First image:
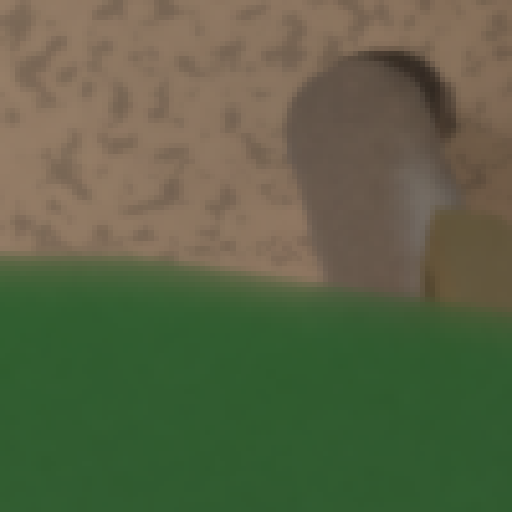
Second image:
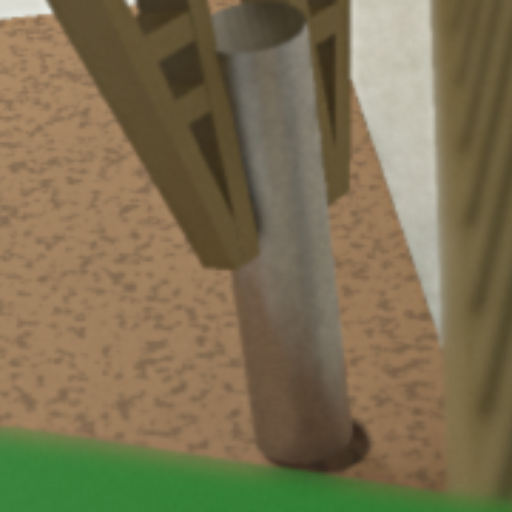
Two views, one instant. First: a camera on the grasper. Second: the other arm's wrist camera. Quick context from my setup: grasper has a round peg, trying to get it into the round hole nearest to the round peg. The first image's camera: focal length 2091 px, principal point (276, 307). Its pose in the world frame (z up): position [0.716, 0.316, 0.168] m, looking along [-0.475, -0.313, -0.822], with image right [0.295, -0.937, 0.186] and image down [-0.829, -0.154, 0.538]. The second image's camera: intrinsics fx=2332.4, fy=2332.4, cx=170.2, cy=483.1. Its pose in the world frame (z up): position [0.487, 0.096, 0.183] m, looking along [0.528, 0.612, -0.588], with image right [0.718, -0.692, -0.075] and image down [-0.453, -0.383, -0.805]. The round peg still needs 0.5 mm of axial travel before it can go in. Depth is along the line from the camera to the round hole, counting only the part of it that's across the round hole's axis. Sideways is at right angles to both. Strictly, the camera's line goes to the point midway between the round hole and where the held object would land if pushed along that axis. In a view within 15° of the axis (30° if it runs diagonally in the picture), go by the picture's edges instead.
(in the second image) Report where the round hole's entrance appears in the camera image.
(317, 442)
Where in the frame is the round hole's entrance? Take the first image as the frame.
(377, 122)
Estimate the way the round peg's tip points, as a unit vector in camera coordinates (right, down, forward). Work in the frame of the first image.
[-0.14, -0.58, 0.80]
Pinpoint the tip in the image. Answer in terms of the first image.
(355, 124)
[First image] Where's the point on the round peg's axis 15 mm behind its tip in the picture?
(389, 225)
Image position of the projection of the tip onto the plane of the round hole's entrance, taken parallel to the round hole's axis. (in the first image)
(354, 121)
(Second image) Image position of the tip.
(303, 433)
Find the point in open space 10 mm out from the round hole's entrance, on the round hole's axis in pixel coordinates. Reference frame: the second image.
(313, 373)
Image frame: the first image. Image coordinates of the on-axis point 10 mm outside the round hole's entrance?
(406, 182)
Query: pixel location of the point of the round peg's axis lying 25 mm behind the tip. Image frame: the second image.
(281, 258)
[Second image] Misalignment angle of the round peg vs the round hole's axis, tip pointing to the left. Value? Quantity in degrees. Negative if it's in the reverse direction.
-3.5
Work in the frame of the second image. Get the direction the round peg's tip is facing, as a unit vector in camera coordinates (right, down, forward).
[0.14, 0.79, 0.60]
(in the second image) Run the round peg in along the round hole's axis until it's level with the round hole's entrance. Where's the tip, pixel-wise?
(303, 437)
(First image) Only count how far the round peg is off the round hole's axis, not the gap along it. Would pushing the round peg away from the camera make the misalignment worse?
No
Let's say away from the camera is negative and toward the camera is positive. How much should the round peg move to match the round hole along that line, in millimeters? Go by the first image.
-1.0 mm
